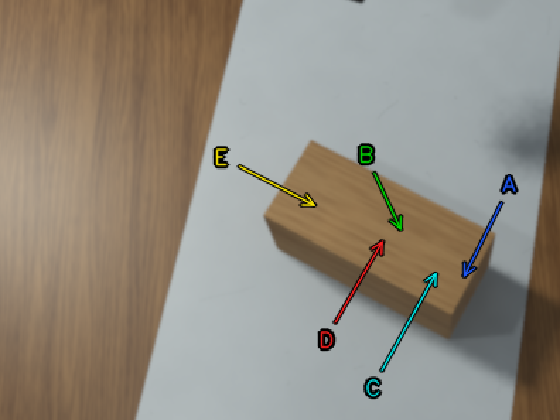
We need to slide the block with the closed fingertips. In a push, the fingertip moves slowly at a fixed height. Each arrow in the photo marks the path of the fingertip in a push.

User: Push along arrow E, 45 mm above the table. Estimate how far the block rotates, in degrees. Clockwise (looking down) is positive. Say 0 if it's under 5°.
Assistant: 0
